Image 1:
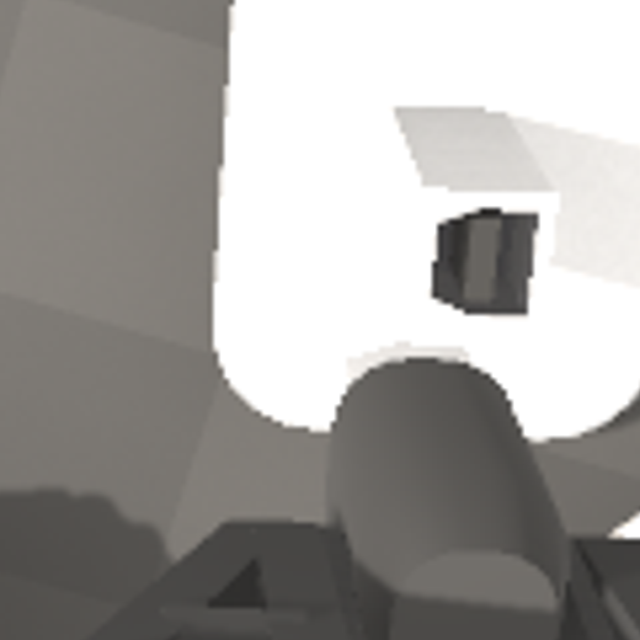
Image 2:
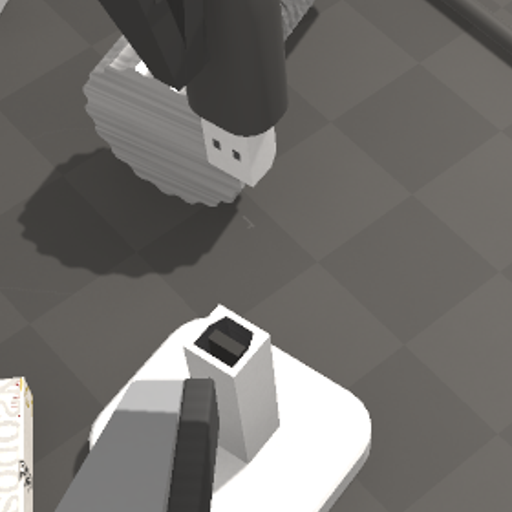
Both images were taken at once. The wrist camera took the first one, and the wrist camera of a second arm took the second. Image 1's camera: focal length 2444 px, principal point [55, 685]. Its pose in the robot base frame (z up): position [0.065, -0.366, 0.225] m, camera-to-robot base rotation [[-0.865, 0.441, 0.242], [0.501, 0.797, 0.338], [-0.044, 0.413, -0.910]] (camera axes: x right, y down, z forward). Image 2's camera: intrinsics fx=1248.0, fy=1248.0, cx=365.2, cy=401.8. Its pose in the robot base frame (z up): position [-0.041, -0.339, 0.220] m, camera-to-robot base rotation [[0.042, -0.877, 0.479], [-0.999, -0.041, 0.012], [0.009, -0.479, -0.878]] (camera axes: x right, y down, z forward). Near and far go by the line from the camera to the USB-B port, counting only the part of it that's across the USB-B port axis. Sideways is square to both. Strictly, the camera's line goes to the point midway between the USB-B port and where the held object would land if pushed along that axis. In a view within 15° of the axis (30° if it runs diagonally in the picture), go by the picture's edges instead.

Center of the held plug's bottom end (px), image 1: [399, 402]
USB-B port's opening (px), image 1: [483, 262]
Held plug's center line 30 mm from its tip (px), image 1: [453, 586]
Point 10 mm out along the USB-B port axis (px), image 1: [499, 297]
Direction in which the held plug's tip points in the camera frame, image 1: [0.04, -0.42, 0.91]
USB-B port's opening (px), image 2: [226, 340]
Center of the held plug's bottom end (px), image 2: [245, 159]
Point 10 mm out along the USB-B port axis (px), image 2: [220, 307]
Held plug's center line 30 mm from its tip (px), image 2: [225, 1]
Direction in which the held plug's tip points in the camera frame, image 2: [0.00, 0.48, 0.88]
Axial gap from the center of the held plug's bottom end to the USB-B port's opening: 37.6 mm
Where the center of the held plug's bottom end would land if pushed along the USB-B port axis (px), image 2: [262, 302]
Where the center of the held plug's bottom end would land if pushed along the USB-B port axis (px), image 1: [358, 252]

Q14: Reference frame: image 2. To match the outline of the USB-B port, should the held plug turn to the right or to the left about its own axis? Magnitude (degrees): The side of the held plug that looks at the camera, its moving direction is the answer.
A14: 0 degrees

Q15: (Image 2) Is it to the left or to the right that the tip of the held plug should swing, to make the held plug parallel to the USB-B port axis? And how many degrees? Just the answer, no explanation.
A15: Left, 1 degree

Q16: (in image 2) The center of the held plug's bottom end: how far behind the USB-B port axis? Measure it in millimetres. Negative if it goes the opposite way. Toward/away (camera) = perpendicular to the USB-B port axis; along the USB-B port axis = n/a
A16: 6.6

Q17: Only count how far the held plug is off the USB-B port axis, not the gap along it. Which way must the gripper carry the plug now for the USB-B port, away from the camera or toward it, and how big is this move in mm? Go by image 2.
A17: Toward the camera, 6.6 mm.
